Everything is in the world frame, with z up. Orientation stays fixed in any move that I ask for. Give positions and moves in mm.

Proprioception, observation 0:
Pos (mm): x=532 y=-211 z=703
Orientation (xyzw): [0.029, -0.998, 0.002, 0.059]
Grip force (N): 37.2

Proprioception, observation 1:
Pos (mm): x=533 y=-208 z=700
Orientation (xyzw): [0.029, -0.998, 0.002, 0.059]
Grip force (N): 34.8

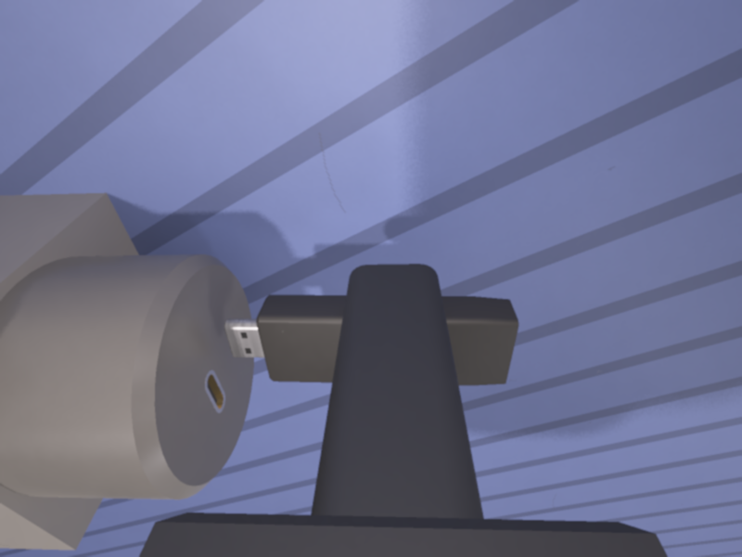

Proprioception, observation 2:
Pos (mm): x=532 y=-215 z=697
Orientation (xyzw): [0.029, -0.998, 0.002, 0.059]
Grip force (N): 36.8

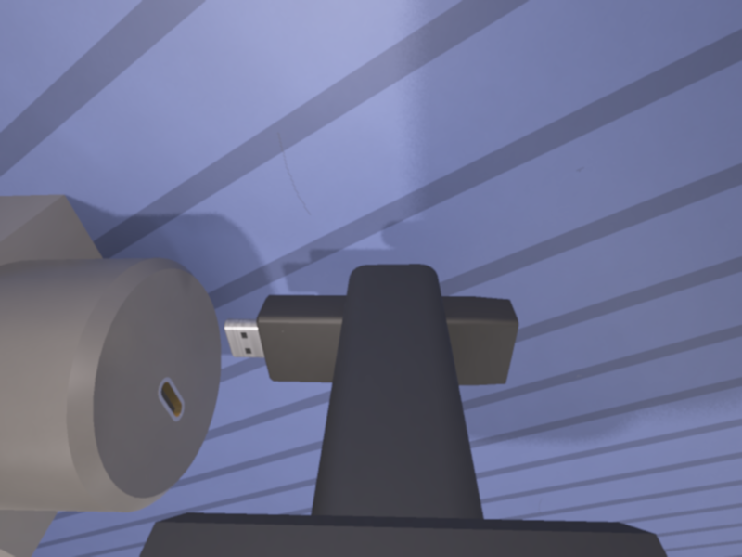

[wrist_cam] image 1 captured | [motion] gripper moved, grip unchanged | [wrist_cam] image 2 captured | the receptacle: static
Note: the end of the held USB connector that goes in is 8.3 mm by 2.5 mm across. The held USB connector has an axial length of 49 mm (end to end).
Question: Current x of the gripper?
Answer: 532

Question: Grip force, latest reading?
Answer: 36.8 N
